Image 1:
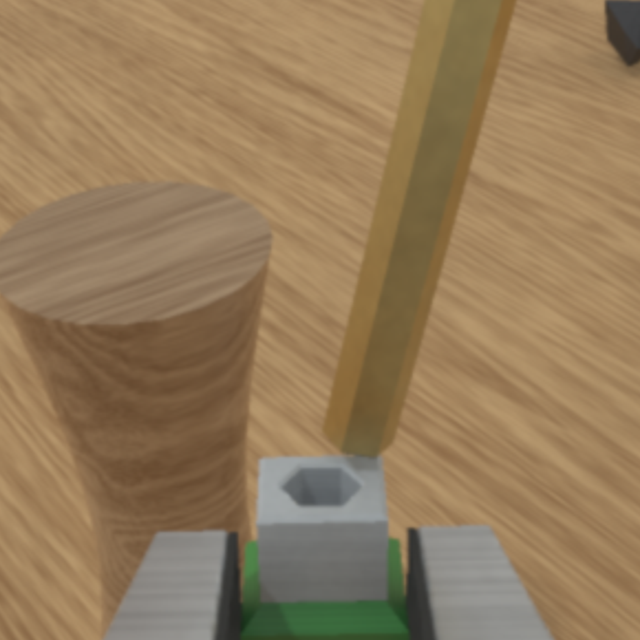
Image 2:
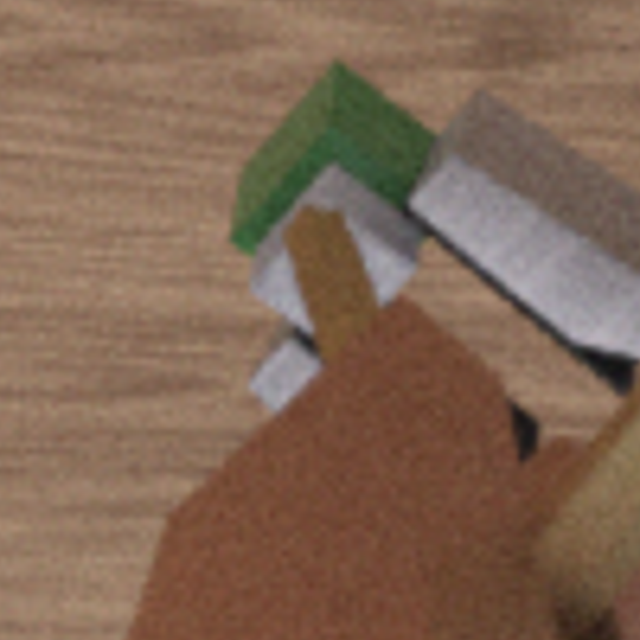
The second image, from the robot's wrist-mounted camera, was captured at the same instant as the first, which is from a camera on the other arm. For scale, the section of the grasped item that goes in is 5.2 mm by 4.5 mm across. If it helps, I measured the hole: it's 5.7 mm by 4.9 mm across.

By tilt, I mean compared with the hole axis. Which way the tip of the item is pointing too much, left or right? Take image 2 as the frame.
It points too much to the left.

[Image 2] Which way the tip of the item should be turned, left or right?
It should be turned to the right.

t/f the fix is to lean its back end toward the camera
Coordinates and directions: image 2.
false

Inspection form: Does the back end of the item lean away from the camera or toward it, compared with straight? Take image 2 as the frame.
The back end leans 10.2° toward the camera.

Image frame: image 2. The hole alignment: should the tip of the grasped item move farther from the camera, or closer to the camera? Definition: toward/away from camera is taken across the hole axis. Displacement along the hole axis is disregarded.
farther
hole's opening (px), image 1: [321, 484]
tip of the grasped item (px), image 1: [356, 440]
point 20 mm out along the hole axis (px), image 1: [315, 210]
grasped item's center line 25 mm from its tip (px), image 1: [446, 92]
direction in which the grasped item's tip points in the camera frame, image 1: [-0.17, 0.79, 0.59]
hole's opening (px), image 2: [332, 281]
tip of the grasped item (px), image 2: [318, 237]
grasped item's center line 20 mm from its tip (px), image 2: [348, 320]
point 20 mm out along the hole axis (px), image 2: [319, 415]
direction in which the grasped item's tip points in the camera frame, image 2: [-0.15, -0.32, 0.94]
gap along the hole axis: 1.5 mm
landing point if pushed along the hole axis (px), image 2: [319, 228]
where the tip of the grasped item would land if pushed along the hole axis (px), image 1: [356, 458]

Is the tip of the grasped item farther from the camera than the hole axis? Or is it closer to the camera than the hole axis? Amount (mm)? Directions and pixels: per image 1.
farther, 3.3 mm

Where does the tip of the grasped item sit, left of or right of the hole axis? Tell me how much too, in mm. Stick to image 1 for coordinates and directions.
right, 2.5 mm

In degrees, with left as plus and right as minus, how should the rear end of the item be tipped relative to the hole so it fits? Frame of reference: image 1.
+12.5°
